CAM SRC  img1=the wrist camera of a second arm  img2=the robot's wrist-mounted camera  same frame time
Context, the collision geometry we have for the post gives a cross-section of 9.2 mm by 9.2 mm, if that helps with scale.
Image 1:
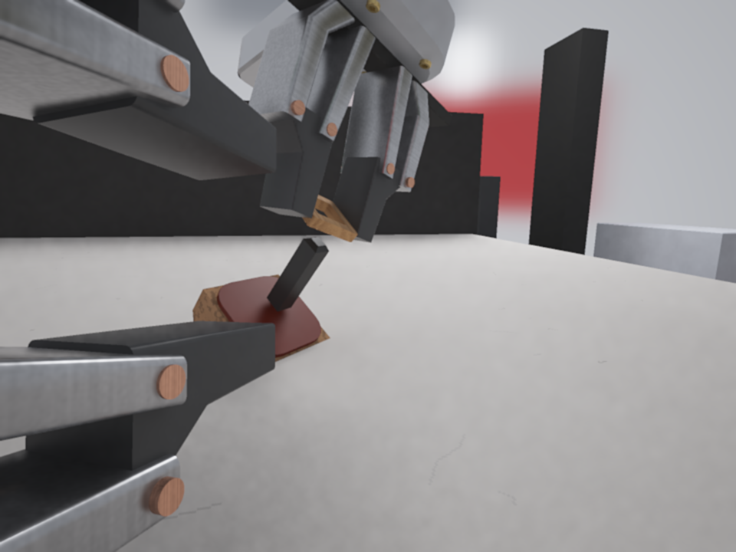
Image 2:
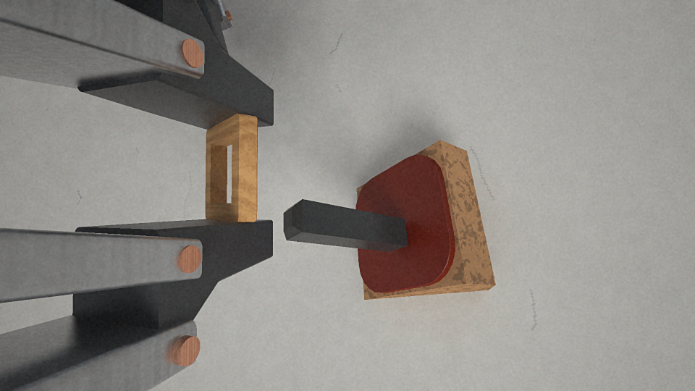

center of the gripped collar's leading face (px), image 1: [318, 217]
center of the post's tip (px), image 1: [318, 241]
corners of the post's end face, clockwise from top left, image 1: [311, 238], [318, 237], [325, 245], [318, 246]
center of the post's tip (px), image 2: [287, 219]
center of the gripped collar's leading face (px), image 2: [237, 172]
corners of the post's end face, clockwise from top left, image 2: [283, 212], [292, 207], [291, 225], [283, 230]
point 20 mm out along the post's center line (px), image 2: [209, 207]
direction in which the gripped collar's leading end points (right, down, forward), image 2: [0.77, 0.02, 0.63]
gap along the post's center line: 1.4 cm
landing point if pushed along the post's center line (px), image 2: [288, 183]
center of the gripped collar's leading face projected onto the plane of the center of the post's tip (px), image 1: [301, 243]
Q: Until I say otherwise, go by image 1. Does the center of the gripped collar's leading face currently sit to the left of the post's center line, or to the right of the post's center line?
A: left
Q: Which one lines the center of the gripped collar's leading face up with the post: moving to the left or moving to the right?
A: right
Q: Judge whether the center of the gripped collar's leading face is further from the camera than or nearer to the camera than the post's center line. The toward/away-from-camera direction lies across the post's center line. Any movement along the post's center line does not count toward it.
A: nearer
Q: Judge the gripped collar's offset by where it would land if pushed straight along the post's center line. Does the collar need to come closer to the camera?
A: No.
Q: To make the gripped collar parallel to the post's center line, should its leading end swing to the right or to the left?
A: right
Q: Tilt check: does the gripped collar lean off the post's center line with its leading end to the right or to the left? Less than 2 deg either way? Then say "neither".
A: left
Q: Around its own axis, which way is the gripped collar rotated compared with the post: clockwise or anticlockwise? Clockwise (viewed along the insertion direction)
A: clockwise
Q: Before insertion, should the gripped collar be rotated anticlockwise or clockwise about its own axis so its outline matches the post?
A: anticlockwise
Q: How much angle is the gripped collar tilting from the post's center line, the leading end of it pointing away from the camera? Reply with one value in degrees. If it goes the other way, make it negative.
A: -9.7
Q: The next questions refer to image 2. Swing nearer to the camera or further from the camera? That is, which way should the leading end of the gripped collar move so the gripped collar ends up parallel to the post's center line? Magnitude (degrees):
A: nearer, 5.6 deg
